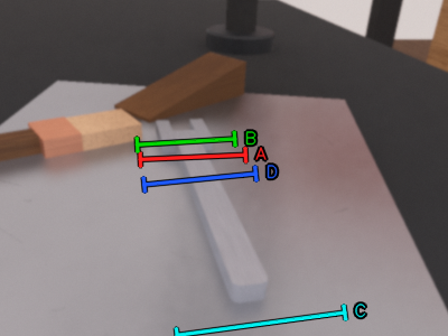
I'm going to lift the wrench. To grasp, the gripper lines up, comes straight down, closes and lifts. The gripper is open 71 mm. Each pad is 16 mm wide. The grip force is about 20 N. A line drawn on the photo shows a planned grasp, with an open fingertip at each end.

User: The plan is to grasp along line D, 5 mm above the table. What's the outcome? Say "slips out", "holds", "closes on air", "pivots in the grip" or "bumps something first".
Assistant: holds
